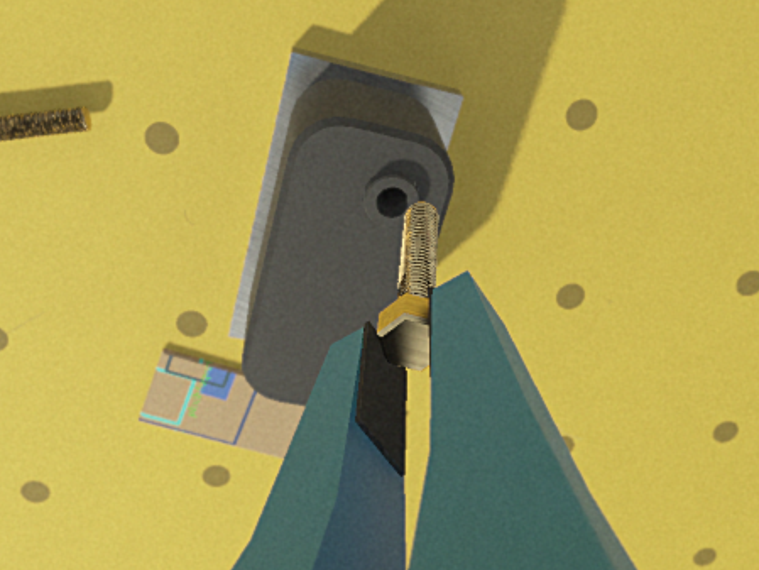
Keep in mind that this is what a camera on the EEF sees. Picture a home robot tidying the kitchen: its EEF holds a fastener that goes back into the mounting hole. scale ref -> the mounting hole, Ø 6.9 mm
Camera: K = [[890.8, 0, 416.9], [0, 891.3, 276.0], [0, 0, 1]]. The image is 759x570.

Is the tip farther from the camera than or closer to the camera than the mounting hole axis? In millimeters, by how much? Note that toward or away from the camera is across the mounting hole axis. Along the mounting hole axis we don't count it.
closer, 7.1 mm

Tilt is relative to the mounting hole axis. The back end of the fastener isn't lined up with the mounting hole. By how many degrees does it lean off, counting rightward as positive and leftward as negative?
-9.3°

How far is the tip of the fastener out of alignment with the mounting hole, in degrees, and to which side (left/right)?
9.3 degrees, right

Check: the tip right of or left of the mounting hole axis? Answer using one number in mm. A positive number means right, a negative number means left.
+4.9

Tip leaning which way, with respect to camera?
Toward the camera.

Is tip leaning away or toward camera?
toward

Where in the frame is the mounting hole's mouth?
(392, 202)

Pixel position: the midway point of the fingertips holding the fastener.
(417, 330)

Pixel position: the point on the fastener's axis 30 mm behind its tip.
(415, 314)

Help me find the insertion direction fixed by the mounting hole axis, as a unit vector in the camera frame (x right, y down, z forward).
[-0.11, -0.45, 0.89]

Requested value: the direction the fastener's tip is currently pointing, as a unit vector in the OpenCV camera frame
[0.04, -0.55, 0.84]

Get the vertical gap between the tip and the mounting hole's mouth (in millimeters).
26.3 mm

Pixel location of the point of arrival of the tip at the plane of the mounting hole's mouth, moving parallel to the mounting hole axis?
(407, 165)
